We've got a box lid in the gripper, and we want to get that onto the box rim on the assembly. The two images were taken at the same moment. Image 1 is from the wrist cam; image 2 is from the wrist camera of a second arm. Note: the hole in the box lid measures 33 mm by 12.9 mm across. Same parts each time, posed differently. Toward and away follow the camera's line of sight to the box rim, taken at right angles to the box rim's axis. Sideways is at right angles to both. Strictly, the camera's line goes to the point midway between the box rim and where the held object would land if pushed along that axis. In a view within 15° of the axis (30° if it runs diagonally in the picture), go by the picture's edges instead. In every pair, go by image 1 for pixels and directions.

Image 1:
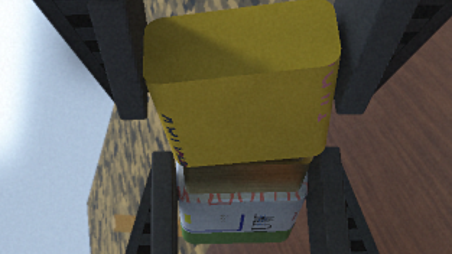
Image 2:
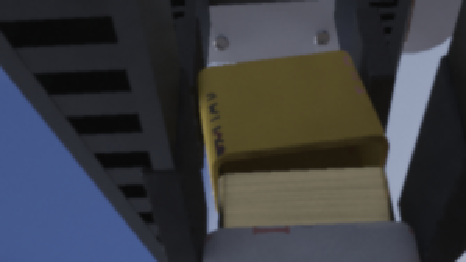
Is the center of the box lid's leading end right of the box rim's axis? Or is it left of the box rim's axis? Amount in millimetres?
0.0 mm

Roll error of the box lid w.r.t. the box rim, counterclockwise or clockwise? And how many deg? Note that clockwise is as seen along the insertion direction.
0°

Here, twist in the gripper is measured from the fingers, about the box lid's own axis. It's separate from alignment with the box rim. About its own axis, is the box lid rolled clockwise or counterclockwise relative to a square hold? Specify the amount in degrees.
0°

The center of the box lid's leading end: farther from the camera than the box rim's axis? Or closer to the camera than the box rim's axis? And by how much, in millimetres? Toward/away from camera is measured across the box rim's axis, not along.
Closer, 0.1 mm

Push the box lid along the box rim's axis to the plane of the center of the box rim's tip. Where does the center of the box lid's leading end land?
[246, 143]

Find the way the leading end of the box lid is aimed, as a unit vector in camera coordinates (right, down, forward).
[0.15, 0.39, 0.91]

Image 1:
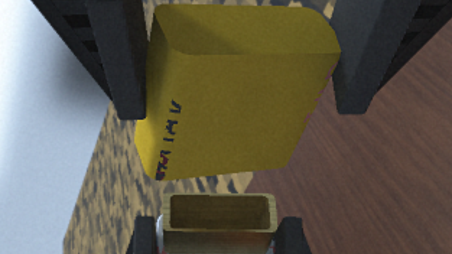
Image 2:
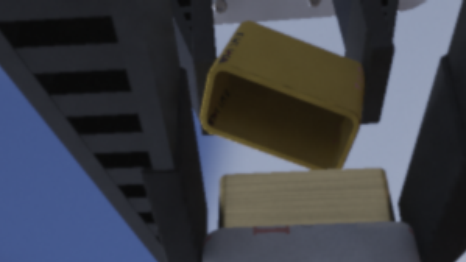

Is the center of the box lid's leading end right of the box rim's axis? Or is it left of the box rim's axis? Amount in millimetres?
Left, 3.9 mm

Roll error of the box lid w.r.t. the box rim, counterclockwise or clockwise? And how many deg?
Counterclockwise, 17°

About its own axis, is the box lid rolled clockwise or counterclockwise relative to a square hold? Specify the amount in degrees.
Counterclockwise, 18°

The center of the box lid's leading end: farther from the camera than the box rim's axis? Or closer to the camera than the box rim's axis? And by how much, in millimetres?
Farther, 1.6 mm

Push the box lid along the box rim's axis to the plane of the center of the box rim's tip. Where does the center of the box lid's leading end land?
[206, 205]

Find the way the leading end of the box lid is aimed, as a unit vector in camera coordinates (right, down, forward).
[-0.21, 0.62, 0.76]

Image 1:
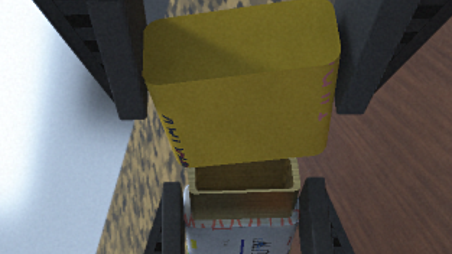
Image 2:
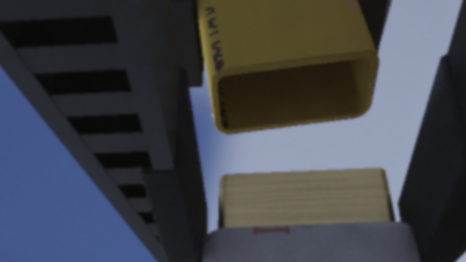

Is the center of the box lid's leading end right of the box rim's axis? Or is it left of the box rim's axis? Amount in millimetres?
Right, 0.4 mm

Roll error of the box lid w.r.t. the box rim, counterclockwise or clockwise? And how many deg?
0°

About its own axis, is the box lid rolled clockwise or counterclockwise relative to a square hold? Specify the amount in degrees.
0°

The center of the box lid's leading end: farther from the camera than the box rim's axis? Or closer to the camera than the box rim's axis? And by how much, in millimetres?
Closer, 5.1 mm

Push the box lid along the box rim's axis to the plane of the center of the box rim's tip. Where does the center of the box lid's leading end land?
[243, 189]

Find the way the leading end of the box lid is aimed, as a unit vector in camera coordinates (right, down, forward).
[0.16, 0.39, 0.91]

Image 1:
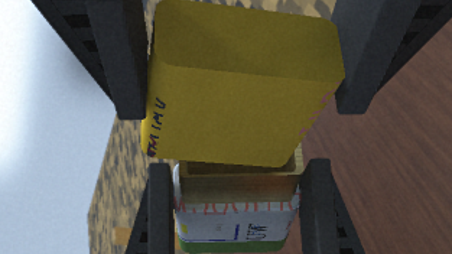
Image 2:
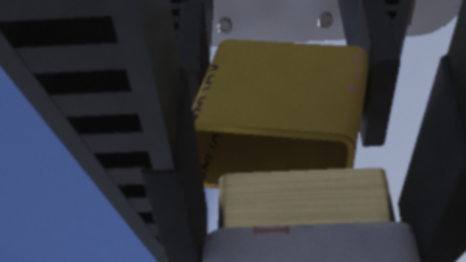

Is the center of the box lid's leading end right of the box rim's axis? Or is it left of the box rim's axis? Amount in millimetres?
Left, 6.5 mm

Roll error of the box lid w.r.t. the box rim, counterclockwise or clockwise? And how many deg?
0°

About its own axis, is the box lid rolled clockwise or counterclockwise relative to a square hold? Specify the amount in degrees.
0°

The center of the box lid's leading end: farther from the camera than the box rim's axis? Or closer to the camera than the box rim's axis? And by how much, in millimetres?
Closer, 0.9 mm

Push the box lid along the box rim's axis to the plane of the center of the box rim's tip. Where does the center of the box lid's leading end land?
[214, 156]

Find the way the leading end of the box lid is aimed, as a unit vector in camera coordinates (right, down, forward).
[-0.18, 0.40, 0.90]

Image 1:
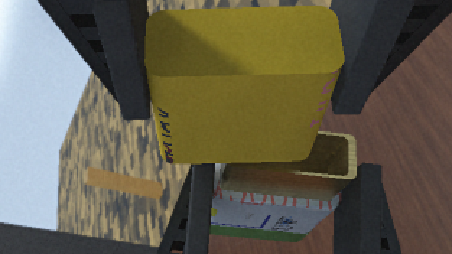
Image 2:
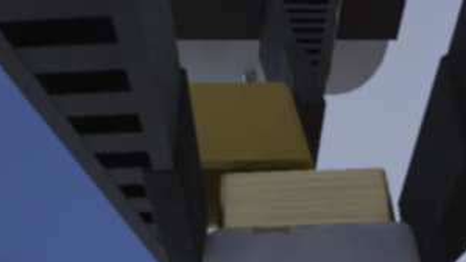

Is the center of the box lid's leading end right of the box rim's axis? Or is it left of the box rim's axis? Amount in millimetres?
Left, 14.5 mm

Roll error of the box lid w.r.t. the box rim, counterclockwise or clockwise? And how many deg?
Counterclockwise, 5°

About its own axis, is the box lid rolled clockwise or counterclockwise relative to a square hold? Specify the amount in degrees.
0°

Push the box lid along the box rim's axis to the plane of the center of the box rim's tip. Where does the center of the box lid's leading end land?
[232, 139]

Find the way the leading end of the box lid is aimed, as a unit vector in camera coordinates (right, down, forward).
[0.02, 0.40, 0.92]

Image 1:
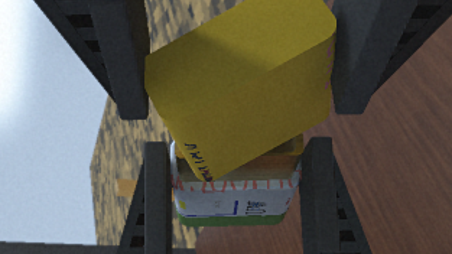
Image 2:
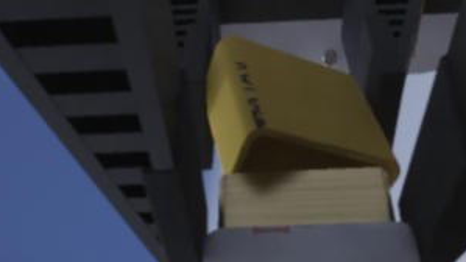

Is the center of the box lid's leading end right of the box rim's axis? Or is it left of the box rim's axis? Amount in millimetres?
Right, 3.3 mm

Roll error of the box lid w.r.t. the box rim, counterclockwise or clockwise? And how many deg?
Counterclockwise, 25°

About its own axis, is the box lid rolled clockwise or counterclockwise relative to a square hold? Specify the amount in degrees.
Counterclockwise, 25°

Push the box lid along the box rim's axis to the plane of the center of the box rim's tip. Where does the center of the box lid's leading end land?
[251, 134]

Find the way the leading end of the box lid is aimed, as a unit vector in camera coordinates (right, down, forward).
[0.21, 0.29, 0.93]
